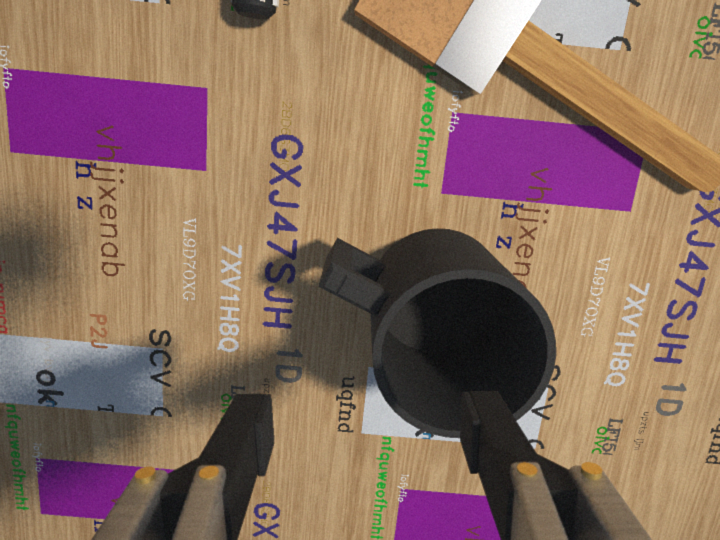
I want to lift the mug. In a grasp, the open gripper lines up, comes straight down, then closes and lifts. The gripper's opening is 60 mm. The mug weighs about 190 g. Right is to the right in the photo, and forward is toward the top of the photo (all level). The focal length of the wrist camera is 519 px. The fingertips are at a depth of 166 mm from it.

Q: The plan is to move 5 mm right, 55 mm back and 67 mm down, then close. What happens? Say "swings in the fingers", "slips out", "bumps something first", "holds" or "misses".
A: misses

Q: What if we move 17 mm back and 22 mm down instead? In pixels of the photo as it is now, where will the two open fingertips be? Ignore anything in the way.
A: (285, 427) and (447, 425)

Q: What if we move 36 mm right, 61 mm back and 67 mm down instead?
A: (377, 454) and (503, 453)
